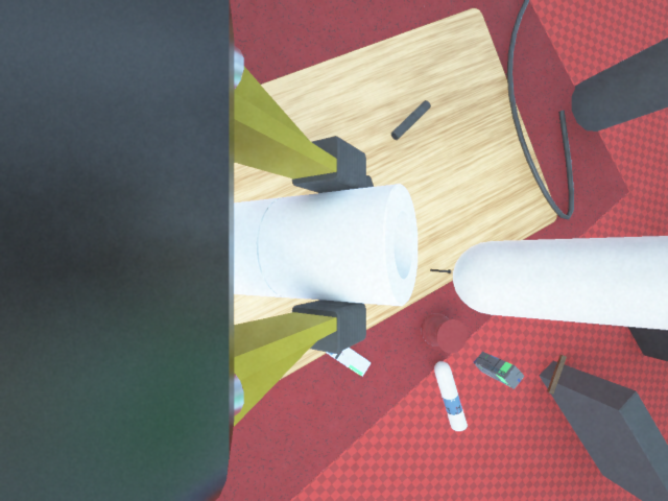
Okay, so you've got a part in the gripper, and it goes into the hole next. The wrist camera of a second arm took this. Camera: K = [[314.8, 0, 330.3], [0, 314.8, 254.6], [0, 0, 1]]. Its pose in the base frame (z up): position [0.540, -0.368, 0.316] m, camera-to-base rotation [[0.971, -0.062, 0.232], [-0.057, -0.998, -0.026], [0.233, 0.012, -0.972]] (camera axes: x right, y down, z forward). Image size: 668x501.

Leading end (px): [454, 276]
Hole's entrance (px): [404, 245]
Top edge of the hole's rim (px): [404, 211]
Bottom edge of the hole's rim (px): [404, 279]
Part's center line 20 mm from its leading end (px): [552, 279]
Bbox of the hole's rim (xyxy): [393, 211, 412, 279]
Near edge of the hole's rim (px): [393, 243]

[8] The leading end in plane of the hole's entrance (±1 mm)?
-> No
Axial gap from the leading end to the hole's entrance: 11.9 mm
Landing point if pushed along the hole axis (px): [407, 275]

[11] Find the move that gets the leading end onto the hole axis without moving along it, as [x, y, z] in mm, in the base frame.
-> [-1.4, 8.2, 2.0]

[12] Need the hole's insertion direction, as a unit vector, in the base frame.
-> [-0.74, 0.03, -0.67]

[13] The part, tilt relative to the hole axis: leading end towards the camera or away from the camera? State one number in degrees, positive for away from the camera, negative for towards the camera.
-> 5

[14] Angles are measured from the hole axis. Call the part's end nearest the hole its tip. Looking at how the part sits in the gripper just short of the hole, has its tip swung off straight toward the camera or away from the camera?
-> Its tip has swung 5° away from the camera.

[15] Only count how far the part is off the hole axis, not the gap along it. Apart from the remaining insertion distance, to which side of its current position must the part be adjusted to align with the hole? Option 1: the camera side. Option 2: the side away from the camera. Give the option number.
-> 1
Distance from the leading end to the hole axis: 8.5 mm
